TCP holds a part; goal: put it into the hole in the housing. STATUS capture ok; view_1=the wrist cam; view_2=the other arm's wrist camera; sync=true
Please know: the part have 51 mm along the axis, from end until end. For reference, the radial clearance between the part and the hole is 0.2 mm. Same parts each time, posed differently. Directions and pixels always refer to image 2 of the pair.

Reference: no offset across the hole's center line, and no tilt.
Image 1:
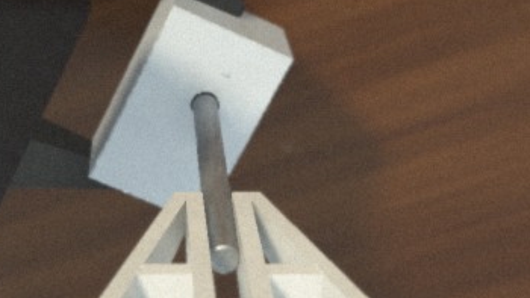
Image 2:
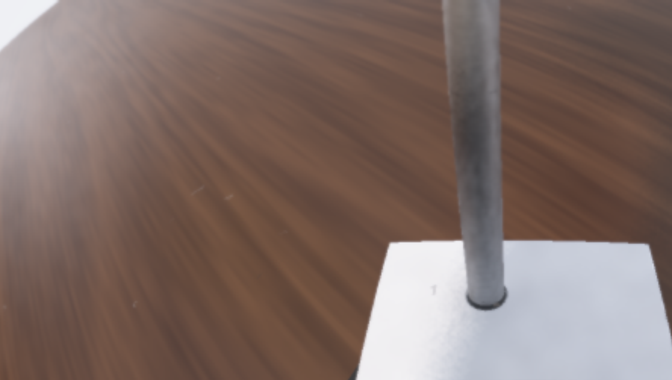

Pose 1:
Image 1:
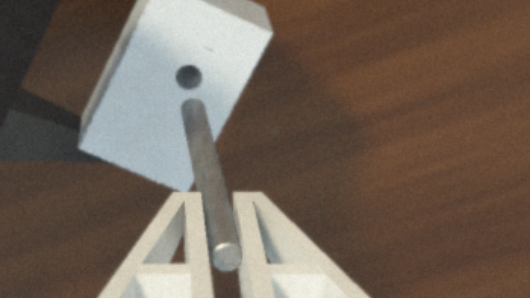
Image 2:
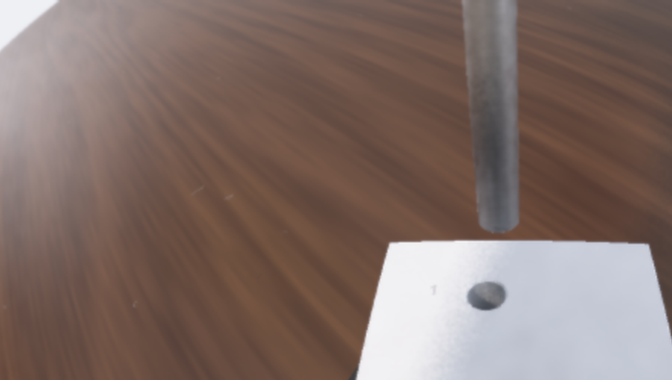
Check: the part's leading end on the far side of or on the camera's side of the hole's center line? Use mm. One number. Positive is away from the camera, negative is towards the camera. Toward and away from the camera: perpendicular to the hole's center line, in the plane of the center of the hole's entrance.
1.1

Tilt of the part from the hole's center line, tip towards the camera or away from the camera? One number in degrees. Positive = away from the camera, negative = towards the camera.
-3
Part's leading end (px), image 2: (499, 222)
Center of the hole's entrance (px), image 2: (486, 294)
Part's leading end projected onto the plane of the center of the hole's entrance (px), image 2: (501, 286)
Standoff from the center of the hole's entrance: 9.7 mm

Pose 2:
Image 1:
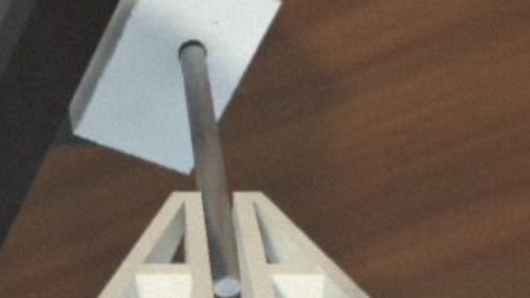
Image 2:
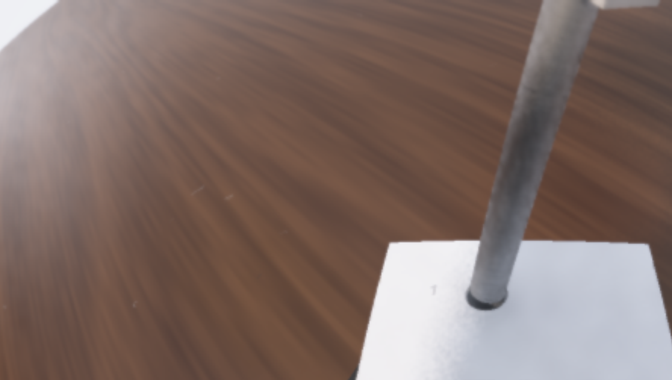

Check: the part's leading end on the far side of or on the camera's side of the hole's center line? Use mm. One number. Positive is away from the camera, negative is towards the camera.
0.0

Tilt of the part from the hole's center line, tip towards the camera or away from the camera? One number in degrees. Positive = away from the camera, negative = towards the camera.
0
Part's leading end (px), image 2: (487, 291)
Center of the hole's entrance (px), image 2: (486, 294)
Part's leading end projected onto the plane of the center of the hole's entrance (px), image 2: (487, 294)
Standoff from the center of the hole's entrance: 0.5 mm

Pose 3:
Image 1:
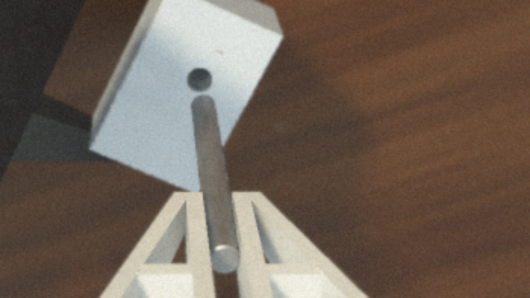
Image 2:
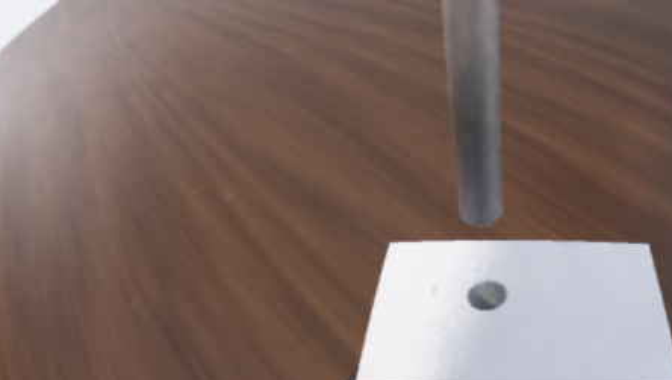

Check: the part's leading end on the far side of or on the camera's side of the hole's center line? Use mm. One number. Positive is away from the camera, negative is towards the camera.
0.1

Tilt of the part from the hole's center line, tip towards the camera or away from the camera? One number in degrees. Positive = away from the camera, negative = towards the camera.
0
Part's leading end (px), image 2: (481, 215)
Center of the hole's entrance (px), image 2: (486, 294)
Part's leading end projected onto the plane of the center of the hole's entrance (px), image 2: (486, 294)
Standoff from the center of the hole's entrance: 11.6 mm

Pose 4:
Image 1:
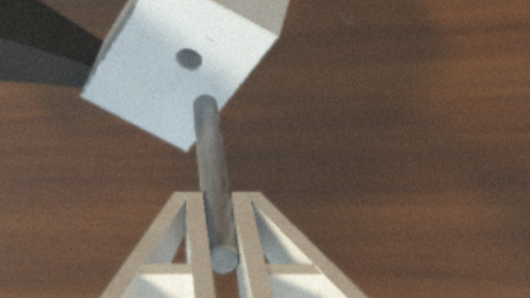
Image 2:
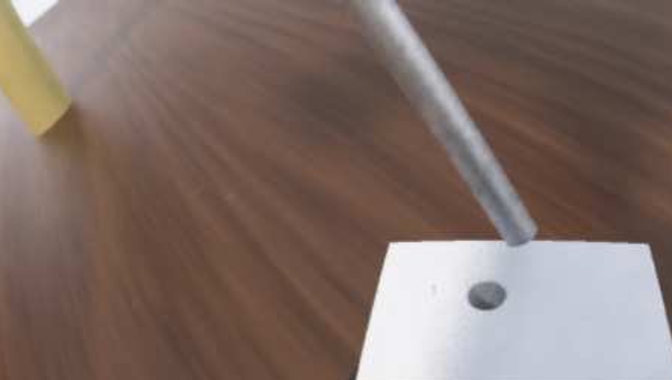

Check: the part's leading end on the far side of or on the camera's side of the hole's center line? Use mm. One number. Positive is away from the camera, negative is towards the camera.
5.9

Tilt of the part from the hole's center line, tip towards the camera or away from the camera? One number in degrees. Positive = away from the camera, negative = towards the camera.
-5
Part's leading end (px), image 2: (522, 236)
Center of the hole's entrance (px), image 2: (486, 294)
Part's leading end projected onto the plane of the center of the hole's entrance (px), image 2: (522, 258)
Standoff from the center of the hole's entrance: 3.6 mm
